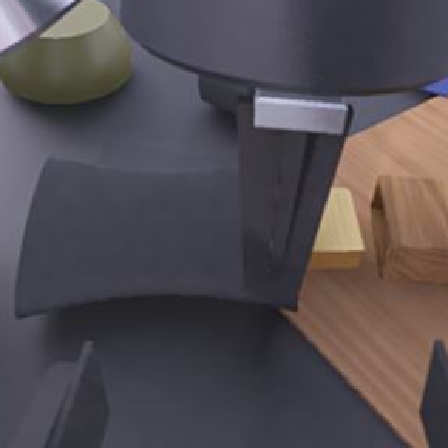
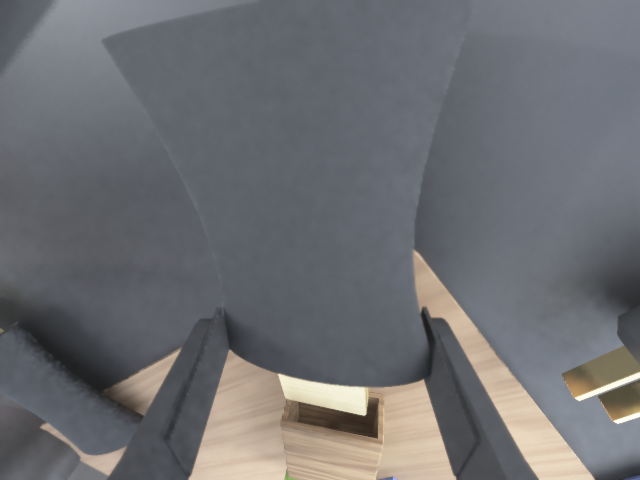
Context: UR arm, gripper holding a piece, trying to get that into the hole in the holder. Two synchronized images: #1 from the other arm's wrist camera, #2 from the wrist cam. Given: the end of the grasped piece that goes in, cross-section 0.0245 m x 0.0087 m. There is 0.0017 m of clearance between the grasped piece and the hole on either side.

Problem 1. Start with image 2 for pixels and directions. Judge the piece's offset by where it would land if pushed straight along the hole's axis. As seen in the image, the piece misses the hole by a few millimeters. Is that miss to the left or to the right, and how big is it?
To the left, 2.0 mm
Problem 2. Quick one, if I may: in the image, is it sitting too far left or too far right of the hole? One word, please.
left
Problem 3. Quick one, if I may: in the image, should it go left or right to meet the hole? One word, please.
right
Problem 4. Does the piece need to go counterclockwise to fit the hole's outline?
Yes
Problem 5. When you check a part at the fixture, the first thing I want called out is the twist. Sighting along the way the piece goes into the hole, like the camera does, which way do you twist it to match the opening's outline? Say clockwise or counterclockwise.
counterclockwise
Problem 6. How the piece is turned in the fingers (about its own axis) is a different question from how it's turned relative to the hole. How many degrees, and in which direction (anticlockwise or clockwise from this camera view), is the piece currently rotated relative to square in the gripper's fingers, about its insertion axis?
15°, clockwise
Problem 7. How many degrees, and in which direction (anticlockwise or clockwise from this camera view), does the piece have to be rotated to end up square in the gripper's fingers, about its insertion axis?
15°, anticlockwise
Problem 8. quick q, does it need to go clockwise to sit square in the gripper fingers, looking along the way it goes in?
no
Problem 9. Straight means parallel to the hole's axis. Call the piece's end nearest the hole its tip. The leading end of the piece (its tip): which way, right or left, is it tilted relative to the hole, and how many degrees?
Right, 6°
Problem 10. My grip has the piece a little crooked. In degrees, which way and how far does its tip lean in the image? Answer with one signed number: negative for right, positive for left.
-6°
